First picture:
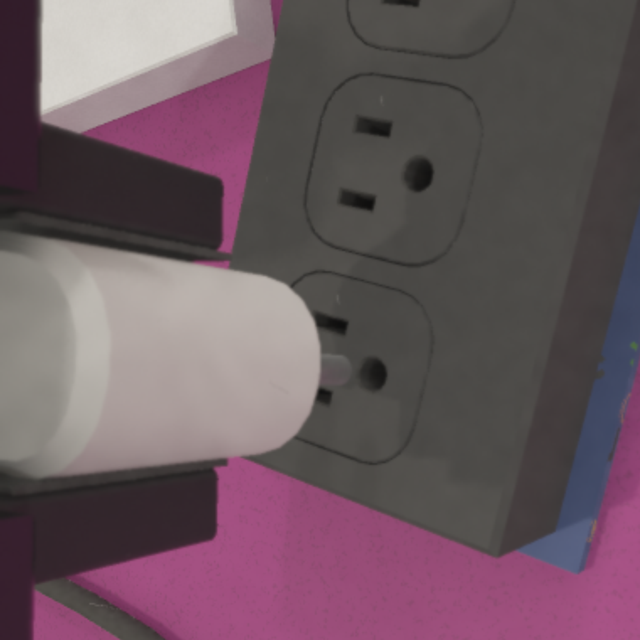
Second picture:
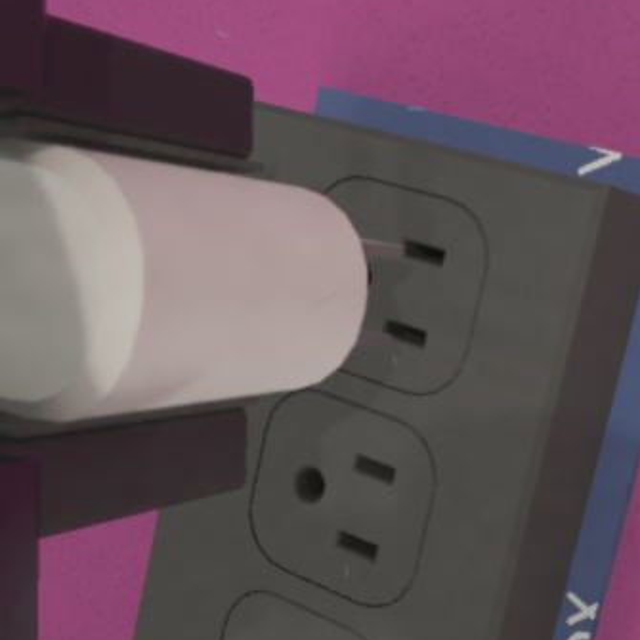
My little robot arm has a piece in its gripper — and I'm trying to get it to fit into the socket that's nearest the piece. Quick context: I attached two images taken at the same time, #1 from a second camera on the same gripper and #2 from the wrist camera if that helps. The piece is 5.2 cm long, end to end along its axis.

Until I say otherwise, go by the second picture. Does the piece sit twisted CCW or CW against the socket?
It sits twisted 4° CCW.
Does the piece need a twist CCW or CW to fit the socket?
It needs a 4° twist CW.
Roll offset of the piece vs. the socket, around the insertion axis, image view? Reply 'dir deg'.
ccw 4
